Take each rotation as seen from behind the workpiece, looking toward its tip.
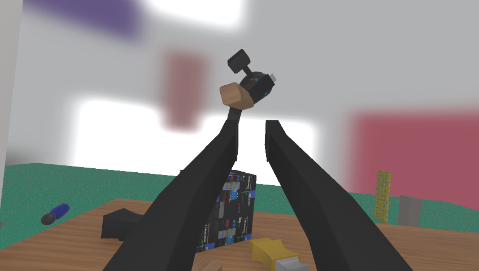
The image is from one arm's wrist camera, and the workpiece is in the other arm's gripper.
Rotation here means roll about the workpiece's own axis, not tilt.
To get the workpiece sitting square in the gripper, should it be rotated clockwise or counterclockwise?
Clockwise
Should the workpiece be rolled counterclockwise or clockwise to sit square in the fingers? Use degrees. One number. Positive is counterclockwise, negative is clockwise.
-17.5
